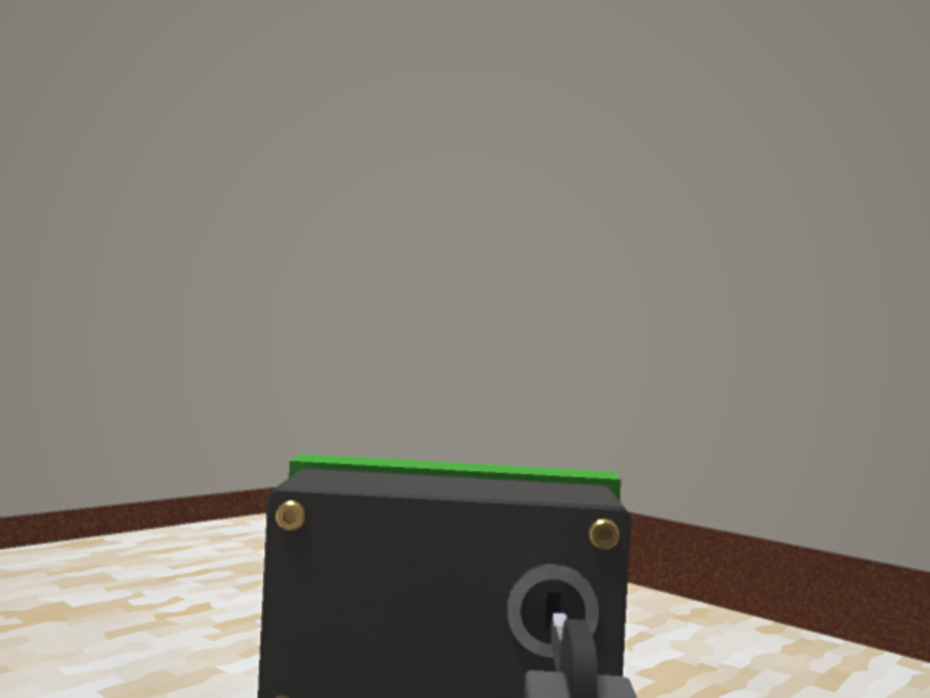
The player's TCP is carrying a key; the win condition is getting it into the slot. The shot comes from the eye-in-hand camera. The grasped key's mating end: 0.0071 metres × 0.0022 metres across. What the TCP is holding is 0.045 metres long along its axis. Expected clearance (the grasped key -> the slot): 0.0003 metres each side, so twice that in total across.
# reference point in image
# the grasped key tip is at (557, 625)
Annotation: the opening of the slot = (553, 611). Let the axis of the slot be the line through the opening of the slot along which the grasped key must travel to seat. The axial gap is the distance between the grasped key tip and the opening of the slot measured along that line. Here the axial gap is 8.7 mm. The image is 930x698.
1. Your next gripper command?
It's lined up and straight, so slide it straight in.
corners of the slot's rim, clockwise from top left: (546, 592), (561, 592), (559, 631), (545, 630)
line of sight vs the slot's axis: 18°
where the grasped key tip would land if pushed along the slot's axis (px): (554, 610)
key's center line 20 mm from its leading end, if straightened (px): (566, 665)
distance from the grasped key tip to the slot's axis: 0 mm
